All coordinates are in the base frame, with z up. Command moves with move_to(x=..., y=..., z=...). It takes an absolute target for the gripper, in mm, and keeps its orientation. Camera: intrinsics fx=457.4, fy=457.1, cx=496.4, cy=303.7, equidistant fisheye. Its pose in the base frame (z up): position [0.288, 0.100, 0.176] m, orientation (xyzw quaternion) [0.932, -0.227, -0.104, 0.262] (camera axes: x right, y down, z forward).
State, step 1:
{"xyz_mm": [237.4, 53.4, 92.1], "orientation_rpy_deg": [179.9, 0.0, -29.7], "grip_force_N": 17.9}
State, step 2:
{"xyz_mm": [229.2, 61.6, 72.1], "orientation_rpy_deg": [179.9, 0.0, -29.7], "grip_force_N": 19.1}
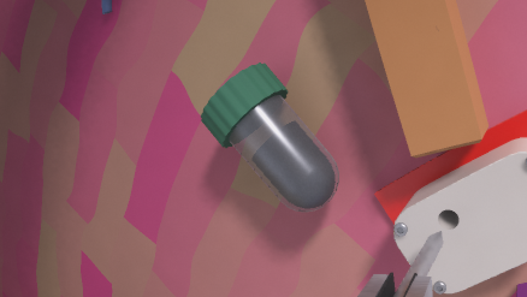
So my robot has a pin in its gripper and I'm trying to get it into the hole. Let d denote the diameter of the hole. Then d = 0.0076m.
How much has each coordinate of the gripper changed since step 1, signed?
[-8.2, 8.2, -20.0]
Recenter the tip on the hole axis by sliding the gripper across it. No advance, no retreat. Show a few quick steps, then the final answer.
Now at [229.2, 61.6, 72.1]
Move by [3.8, 1.9, 0.0]
x: 229.2 + 3.8 = 233.0
y: 61.6 + 1.9 = 63.5
z: 72.1 + 0.0 = 72.1
Answer: move_to(x=233.0, y=63.5, z=72.1)
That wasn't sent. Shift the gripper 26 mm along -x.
move_to(x=203.2, y=61.6, z=72.1)
